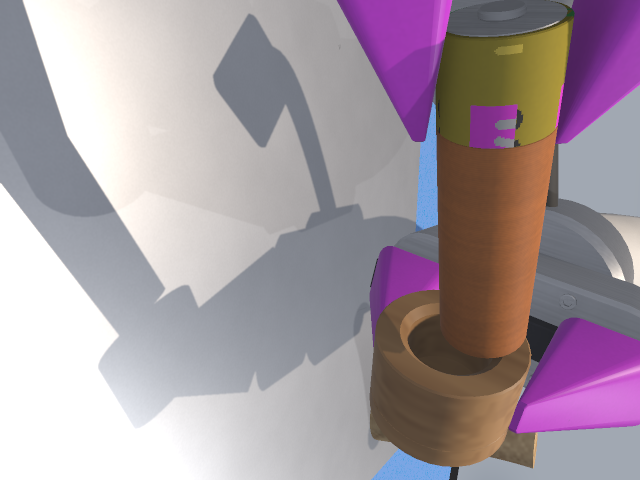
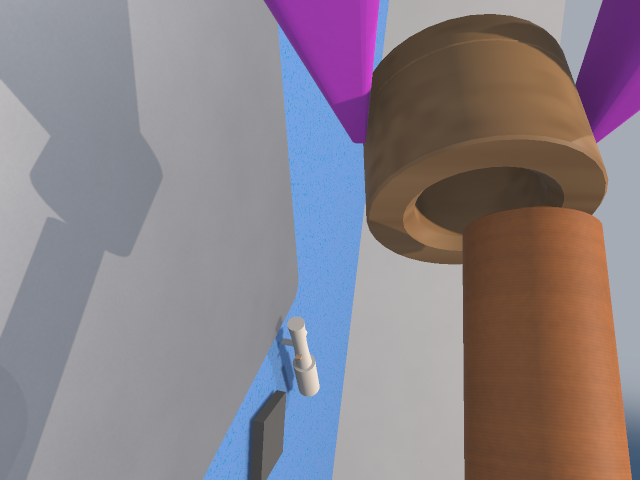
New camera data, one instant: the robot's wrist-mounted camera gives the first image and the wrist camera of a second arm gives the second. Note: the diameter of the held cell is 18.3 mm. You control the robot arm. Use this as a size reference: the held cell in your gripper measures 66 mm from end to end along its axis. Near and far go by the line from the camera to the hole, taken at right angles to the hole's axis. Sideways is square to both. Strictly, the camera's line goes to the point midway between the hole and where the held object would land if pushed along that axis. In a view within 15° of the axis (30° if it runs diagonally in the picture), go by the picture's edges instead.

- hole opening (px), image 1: (451, 336)
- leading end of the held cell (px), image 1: (482, 325)
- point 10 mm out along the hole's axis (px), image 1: (458, 302)
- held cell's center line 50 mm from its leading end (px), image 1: (495, 116)
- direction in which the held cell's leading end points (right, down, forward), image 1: [0.17, 0.78, 0.61]
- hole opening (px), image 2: (480, 214)
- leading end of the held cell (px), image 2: (528, 230)
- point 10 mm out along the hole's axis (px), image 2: (491, 273)
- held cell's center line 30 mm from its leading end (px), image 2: (542, 458)
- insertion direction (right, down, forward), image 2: [0.01, -0.87, 0.49]
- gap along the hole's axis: 4.4 mm
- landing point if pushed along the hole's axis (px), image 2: (522, 205)
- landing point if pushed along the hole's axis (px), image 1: (478, 340)

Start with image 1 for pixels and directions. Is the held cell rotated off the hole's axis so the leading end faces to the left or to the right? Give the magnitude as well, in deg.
right, 6.9 deg

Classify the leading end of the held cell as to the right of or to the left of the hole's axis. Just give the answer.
right

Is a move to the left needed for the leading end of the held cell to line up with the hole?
yes

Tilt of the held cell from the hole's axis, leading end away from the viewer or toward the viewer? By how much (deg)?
away, 8.6 deg

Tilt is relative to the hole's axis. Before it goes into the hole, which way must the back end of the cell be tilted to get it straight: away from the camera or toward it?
The back end must be tilted 8.6° away from the camera.

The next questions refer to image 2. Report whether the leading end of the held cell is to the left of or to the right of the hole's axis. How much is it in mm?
right, 6.1 mm
